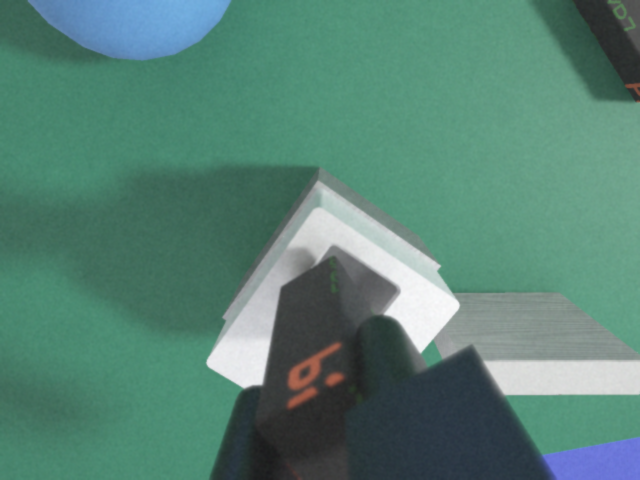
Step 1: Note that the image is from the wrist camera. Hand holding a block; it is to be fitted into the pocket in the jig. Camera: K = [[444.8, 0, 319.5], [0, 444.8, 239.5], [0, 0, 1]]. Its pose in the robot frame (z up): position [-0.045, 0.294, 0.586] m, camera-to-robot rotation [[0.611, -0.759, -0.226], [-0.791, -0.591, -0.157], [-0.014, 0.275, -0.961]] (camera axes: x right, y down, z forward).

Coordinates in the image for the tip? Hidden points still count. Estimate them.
(329, 302)

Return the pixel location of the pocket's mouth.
(347, 292)

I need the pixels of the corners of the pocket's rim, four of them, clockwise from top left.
(332, 244), (400, 289), (361, 337), (295, 294)

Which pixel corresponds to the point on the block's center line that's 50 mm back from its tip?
(334, 393)

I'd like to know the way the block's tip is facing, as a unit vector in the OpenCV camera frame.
[-0.01, -0.30, 0.95]

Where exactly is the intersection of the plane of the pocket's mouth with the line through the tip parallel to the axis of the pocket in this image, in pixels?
(329, 294)

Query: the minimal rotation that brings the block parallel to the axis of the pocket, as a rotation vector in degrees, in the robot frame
[-2, 1, 0]

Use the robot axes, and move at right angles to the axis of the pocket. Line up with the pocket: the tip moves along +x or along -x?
+x

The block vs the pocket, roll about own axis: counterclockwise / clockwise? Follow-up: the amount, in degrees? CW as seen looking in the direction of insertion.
Clockwise, 22.3°

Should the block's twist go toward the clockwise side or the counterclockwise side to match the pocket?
counterclockwise

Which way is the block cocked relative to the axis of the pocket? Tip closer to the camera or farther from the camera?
Closer

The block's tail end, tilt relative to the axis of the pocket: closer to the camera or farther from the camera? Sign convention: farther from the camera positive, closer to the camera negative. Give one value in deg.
1.8

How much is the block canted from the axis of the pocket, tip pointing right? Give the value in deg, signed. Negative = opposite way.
-1.1

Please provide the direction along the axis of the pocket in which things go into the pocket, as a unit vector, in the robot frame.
[0.00, 0.00, -1.00]

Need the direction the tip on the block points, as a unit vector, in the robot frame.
[0.01, 0.04, -1.00]
